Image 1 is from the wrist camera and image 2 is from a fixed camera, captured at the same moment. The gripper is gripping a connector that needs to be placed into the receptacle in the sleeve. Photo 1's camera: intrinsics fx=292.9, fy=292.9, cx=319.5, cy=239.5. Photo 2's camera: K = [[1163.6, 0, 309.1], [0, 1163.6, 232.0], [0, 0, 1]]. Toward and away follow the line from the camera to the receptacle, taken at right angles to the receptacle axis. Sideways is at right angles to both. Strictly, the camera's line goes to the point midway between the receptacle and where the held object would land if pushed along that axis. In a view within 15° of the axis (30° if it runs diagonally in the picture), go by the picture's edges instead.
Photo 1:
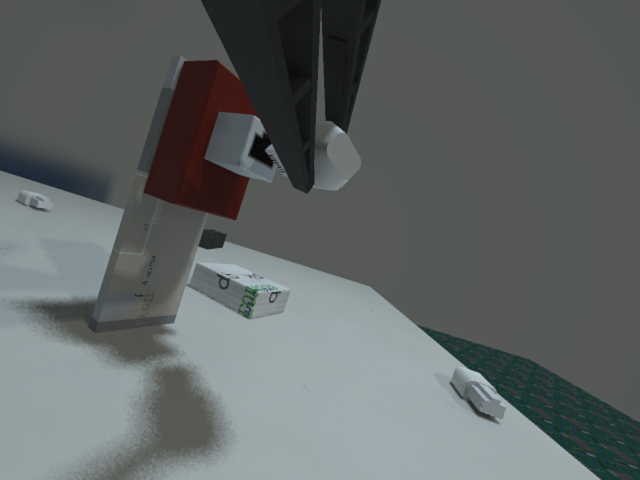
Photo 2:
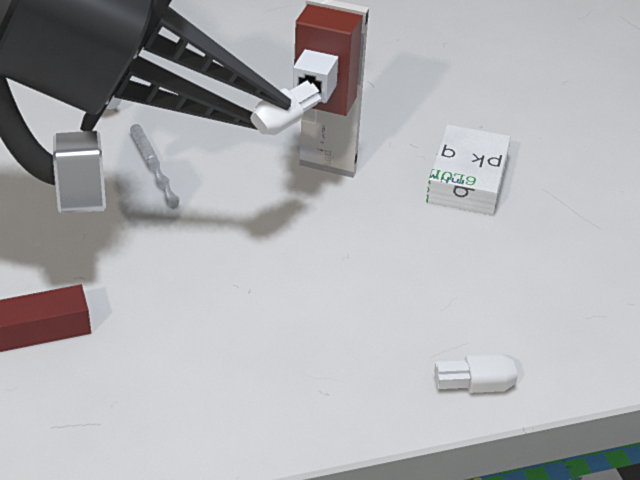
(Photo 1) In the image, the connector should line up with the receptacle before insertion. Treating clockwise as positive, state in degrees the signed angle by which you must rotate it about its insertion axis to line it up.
-29°
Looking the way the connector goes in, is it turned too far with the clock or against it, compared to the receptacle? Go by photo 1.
With it
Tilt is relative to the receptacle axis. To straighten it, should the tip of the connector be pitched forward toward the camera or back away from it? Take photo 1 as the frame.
The tip should be pitched forward toward the camera.
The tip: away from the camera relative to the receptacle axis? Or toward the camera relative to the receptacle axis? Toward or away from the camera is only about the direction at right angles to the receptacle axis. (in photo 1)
Away
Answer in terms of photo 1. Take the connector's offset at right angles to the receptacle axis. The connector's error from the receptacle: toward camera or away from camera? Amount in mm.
Away from camera, 3 mm.
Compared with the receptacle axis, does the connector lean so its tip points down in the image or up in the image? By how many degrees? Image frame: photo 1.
5° down
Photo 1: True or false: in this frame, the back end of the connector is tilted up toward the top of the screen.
True
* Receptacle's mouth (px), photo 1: (264, 151)
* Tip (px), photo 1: (280, 157)
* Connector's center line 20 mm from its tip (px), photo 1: (309, 157)
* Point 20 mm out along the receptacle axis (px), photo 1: (308, 159)
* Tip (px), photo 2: (312, 92)
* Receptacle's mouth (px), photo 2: (309, 85)
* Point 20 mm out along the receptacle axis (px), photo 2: (296, 105)
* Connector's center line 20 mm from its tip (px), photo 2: (284, 108)
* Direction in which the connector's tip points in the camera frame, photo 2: [0.70, -0.47, 0.54]
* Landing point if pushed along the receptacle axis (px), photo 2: (315, 86)
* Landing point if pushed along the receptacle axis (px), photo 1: (269, 155)
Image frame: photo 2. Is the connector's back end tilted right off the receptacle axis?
No
